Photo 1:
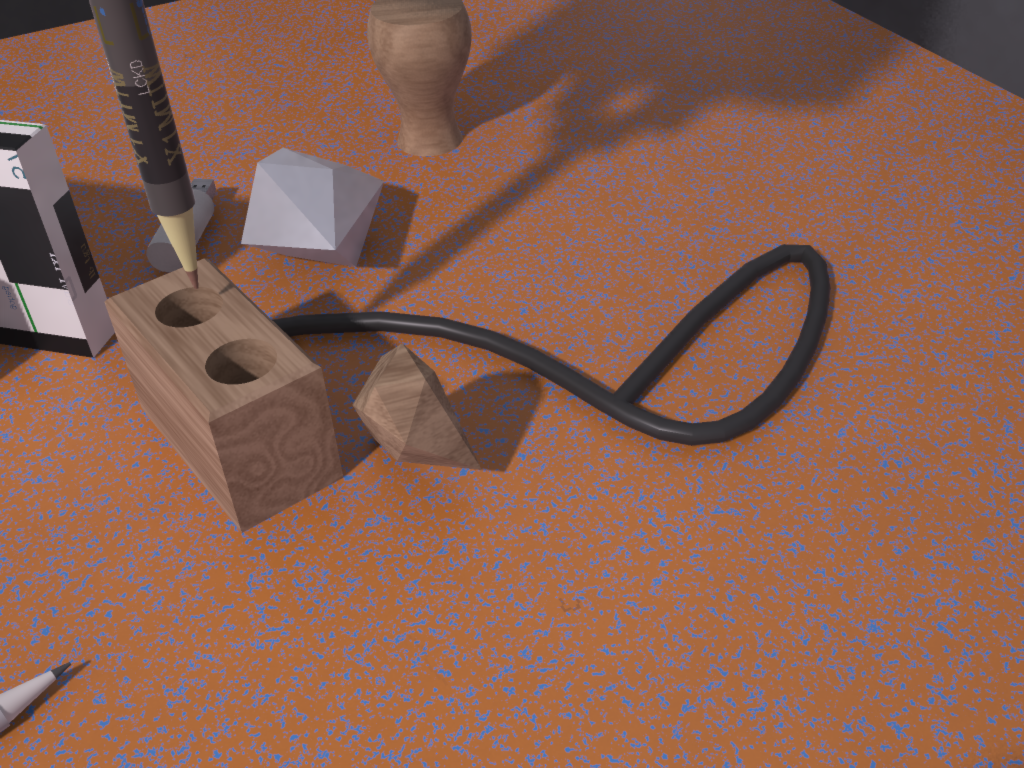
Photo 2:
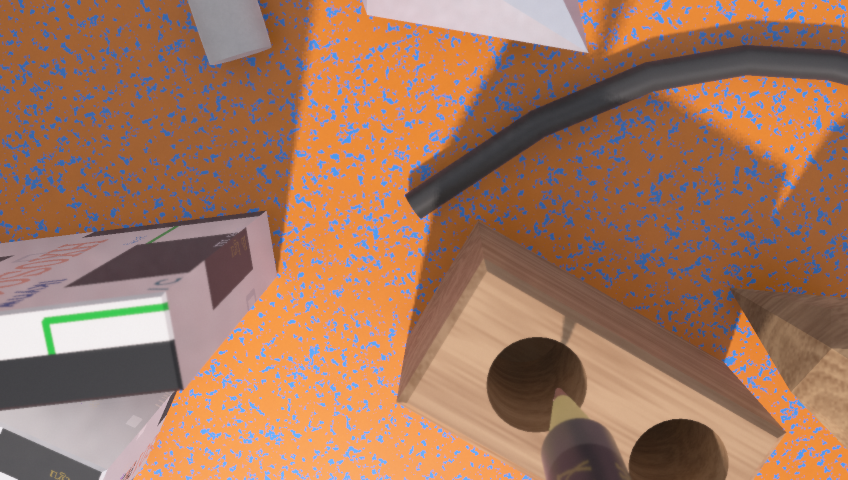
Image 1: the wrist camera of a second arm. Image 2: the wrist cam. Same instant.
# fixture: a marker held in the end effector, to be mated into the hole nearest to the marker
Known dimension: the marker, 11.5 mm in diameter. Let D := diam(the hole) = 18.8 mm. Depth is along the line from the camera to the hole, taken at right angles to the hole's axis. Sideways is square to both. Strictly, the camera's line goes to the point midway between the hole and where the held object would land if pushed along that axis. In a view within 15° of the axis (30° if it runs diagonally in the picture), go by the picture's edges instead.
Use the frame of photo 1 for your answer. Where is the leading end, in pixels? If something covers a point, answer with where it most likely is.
(196, 287)
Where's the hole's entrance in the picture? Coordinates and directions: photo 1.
(189, 306)
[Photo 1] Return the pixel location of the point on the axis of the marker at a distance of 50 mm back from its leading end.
(150, 124)
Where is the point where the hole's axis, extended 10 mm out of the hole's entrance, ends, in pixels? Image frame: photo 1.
(180, 277)
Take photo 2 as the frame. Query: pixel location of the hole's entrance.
(536, 385)
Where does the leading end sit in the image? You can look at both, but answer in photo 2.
(558, 390)
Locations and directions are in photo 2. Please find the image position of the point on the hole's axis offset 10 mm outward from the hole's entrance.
(541, 404)
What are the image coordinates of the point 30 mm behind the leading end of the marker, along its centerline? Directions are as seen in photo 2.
(581, 462)
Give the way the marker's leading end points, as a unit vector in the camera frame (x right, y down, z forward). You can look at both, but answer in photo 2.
[0.03, -0.19, 0.98]
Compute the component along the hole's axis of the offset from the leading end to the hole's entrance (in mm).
6 mm
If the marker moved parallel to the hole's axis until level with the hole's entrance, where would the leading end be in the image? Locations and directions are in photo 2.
(554, 378)
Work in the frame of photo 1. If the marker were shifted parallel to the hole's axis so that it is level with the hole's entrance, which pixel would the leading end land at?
(201, 306)
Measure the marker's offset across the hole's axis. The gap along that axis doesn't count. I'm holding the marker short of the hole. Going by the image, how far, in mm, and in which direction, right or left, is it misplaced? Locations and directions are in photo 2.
4 mm, right
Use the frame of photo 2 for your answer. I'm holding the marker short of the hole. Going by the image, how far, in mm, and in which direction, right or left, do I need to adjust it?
4 mm, left
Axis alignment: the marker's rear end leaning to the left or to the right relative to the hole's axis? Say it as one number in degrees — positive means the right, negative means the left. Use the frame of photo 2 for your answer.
0
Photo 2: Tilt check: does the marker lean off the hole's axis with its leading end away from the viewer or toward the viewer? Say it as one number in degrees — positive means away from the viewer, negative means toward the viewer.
0
